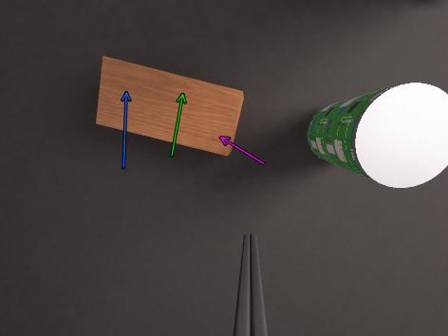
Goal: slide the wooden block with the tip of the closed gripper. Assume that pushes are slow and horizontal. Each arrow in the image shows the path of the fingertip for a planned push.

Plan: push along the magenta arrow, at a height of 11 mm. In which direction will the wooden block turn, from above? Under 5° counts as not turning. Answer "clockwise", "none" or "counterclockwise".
none

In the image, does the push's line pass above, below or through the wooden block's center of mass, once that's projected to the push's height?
Through it

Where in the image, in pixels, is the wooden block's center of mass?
(175, 109)

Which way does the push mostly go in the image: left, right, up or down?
left

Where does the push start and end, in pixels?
From (264, 163) to (221, 137)
